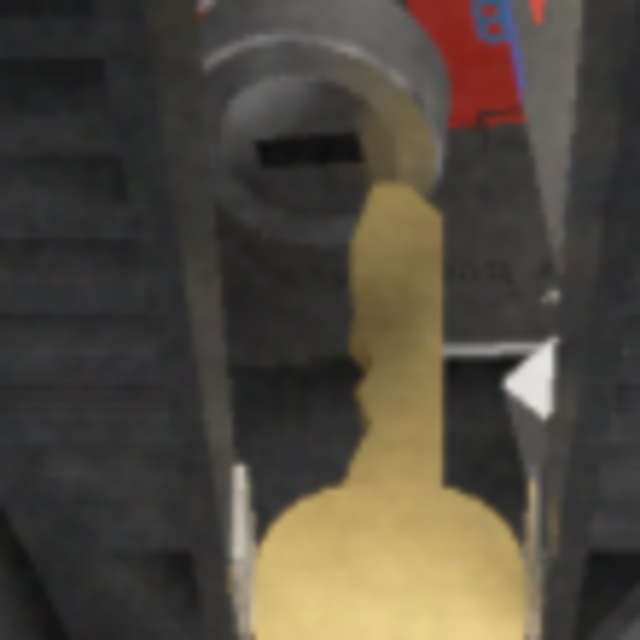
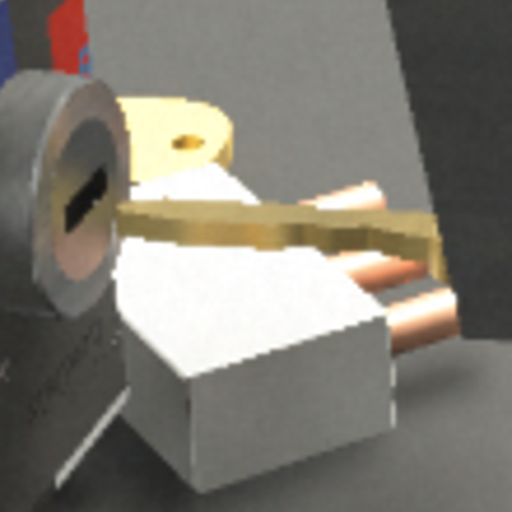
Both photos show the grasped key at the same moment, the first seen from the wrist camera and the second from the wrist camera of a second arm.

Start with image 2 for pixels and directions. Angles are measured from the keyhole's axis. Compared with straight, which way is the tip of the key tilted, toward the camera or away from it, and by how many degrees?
Toward the camera, 7°

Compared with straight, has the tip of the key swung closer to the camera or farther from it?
closer

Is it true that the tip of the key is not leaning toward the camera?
No

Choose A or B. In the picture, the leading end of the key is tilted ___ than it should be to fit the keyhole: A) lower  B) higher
A

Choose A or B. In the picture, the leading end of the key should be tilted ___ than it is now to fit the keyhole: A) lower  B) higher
B

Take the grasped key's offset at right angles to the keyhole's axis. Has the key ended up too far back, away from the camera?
Yes

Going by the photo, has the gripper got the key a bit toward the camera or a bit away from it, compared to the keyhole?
A bit away from the camera, 7.1 mm.

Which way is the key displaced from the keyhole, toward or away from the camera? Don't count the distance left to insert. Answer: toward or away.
away

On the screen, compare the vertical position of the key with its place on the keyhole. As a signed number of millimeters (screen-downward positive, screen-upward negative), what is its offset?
+1.3 mm

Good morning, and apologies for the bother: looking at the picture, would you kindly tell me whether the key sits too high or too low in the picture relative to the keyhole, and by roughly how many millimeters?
Too low, by 1.3 mm

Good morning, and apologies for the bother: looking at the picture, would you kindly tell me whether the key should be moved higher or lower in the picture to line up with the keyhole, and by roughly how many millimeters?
Higher, by 1.3 mm
